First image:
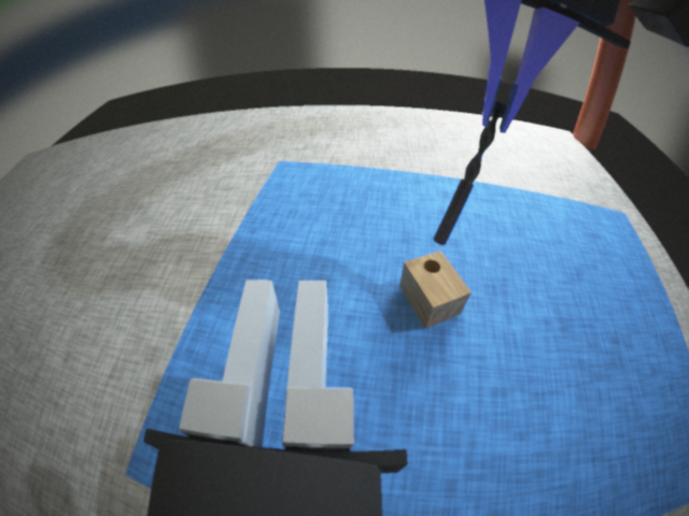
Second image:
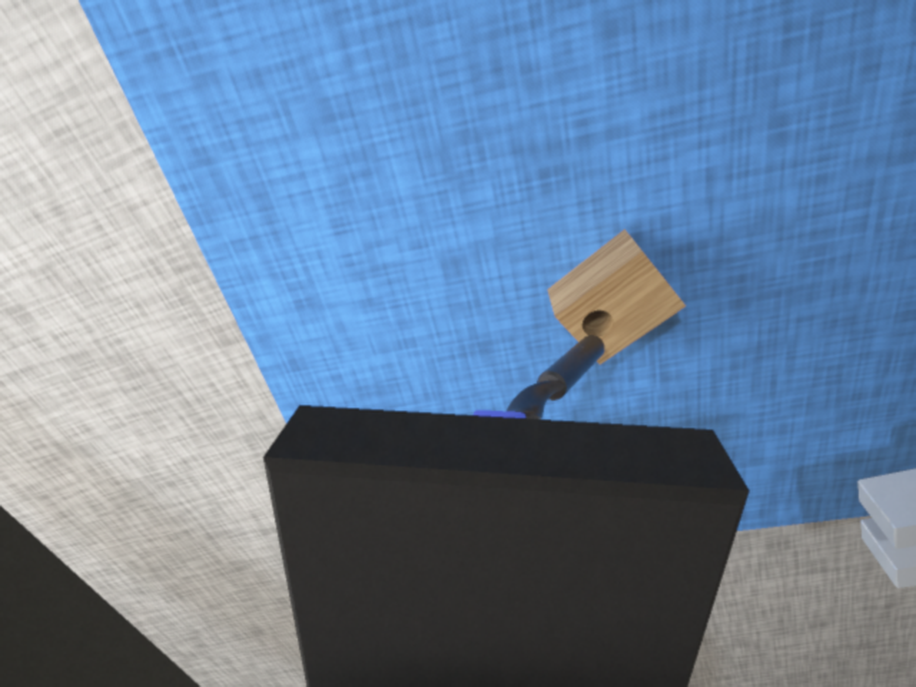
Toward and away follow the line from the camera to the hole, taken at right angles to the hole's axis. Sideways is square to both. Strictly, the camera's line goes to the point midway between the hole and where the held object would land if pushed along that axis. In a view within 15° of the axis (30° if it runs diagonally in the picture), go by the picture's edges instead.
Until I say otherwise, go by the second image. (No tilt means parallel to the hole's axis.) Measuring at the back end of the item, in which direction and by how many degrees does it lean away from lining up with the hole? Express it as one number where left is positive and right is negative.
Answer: +20°
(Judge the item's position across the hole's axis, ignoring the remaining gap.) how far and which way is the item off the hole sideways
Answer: 5.5 mm left
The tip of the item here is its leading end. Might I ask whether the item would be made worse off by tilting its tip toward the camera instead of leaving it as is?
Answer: No
